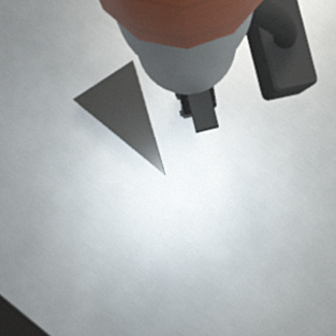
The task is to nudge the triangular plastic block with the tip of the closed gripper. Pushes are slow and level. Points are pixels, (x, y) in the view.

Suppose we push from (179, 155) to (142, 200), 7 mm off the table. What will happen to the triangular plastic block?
It slides, and turns clockwise by about 25° (seen from above).
